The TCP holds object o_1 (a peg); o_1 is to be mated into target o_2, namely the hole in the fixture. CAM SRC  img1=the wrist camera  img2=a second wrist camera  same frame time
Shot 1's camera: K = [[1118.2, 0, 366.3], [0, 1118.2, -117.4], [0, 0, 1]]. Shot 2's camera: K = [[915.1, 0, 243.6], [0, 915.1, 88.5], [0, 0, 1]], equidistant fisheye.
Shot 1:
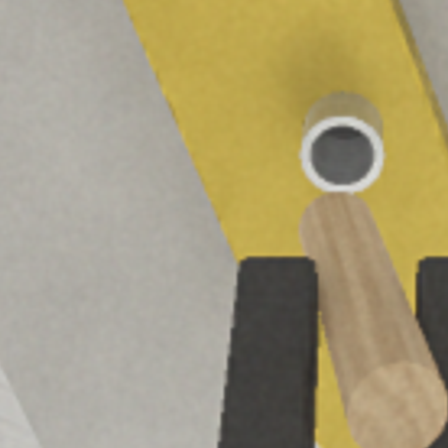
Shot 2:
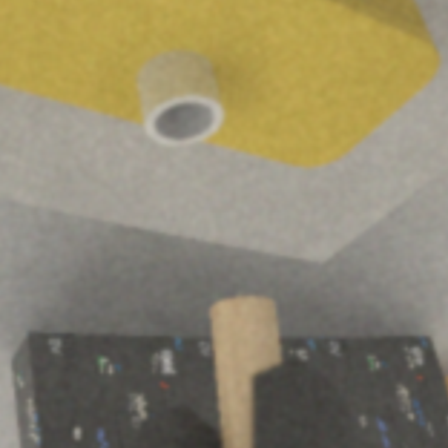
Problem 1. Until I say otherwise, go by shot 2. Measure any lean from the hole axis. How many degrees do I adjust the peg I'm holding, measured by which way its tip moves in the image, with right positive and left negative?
-6.7°
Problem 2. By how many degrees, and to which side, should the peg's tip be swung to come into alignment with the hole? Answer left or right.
6.7 degrees, left
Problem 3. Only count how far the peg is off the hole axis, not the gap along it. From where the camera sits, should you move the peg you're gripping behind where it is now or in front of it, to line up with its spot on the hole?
In front
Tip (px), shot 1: [336, 227]
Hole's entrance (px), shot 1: [342, 155]
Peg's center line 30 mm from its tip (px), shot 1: [384, 369]
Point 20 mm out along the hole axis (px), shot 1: [339, 225]
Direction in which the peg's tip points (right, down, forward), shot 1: [-0.17, -0.13, 0.98]
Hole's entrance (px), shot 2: [184, 121]
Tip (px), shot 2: [242, 306]
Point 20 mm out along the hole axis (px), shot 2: [208, 234]
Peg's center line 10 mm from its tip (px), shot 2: [249, 376]
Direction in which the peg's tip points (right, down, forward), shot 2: [-0.10, -0.86, 0.49]
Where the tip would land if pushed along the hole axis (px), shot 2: [203, 134]
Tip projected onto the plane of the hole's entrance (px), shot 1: [341, 122]
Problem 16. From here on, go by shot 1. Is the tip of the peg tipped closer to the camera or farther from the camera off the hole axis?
Farther
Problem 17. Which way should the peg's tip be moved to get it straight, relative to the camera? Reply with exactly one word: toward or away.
toward
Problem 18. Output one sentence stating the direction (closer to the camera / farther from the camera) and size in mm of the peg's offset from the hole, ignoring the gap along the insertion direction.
The peg is 5.1 mm closer to the camera.
